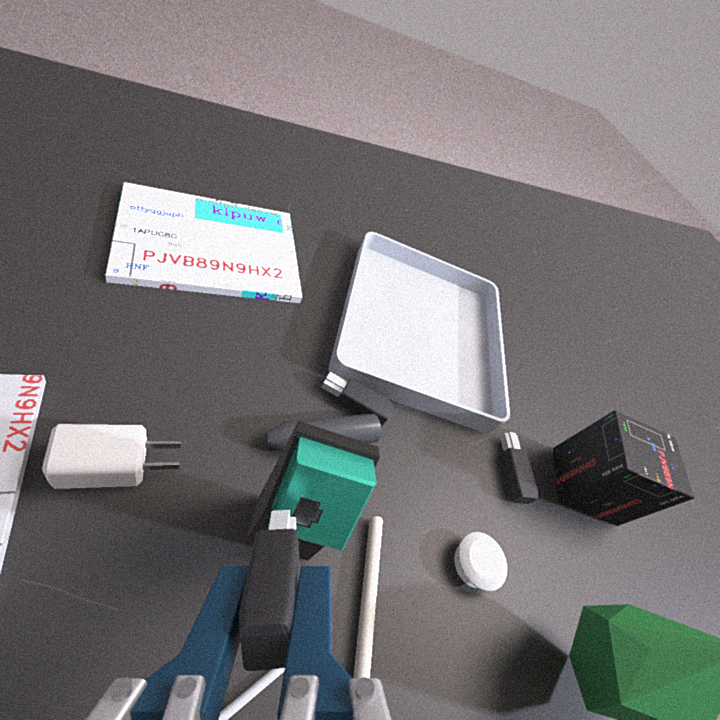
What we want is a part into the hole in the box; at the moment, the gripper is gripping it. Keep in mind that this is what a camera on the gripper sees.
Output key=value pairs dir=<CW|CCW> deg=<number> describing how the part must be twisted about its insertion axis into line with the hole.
dir=CW deg=22
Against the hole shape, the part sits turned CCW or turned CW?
CCW
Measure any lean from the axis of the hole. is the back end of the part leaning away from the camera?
no
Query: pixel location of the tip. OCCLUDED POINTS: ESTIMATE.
[281, 522]
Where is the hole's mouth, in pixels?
[305, 512]
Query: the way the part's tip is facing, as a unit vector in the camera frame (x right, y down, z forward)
[-0.09, -0.27, 0.96]
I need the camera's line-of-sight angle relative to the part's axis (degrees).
36
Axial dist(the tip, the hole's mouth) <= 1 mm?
no
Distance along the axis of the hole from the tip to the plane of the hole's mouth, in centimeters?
0.6 cm
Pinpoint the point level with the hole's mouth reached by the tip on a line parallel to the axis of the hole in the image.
[283, 512]
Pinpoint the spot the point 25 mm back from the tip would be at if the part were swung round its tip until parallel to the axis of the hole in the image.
[272, 576]
